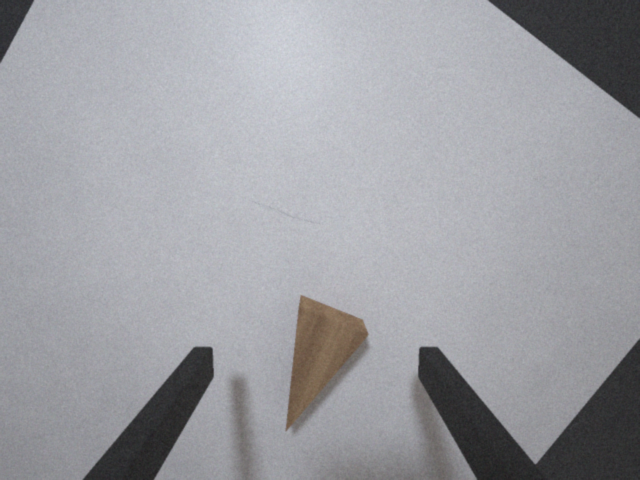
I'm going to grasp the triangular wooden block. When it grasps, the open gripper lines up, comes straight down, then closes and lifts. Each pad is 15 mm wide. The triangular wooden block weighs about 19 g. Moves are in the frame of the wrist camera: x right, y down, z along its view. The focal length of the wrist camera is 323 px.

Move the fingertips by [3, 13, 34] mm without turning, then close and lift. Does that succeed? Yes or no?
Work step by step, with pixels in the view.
Open fingertips: [239, 361] and [403, 361]
Their height above the table: 15 mm
Way in: clear.
The fingers overlap it by 7 mm from their tips.
Width at the pads: 31 mm
Once gripped, the pads press on it about 15° from head-on.
Weight: about 19 g
Center of mass: [317, 349], 5 mm horizontally from the middle of where it's gripped
The pads can hold that.
Answer: Yes
